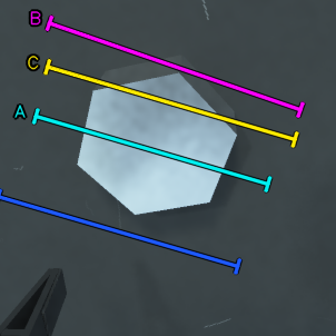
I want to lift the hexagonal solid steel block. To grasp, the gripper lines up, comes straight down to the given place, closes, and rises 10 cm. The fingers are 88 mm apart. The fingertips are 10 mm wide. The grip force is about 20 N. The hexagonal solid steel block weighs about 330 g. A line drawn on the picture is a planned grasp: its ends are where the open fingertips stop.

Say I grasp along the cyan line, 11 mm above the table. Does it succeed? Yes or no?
Yes
